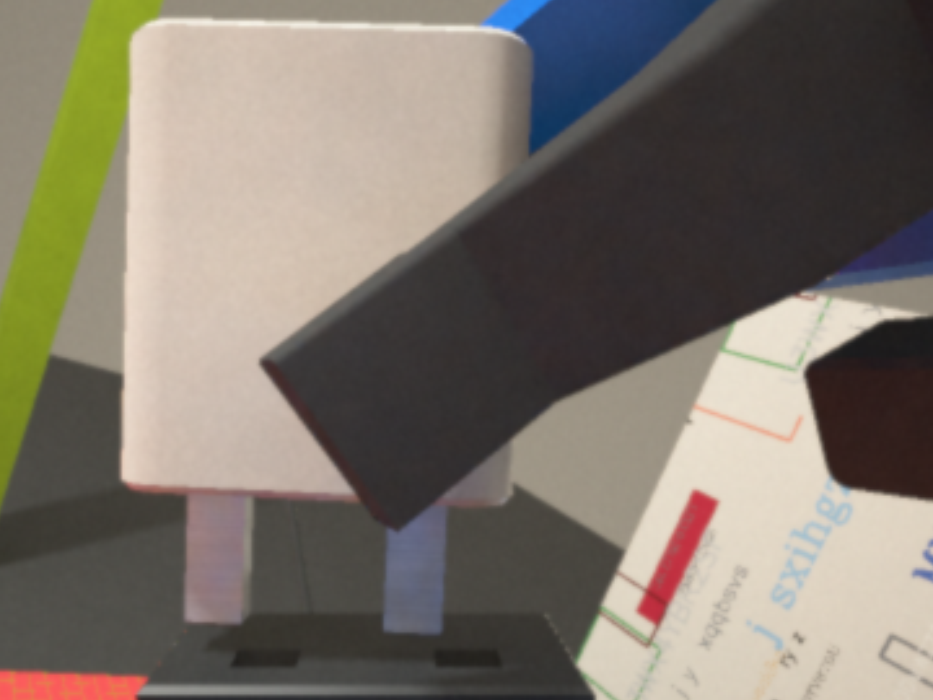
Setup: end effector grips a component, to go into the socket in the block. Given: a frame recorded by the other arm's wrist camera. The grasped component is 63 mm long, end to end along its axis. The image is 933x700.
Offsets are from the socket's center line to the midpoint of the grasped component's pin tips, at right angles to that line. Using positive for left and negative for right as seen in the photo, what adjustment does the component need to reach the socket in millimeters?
-5.8 mm
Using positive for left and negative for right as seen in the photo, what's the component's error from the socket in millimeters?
+5.8 mm
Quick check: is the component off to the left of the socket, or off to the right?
It's off to the left.
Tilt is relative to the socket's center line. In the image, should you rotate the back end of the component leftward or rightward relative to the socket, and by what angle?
Leftward, 3°
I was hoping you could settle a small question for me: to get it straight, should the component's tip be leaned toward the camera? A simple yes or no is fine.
No
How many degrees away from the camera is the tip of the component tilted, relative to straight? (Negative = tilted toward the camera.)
-2°
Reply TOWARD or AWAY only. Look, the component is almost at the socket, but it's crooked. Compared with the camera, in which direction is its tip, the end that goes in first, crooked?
TOWARD
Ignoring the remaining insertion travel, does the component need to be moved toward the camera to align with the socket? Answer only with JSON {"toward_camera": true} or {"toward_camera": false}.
{"toward_camera": true}
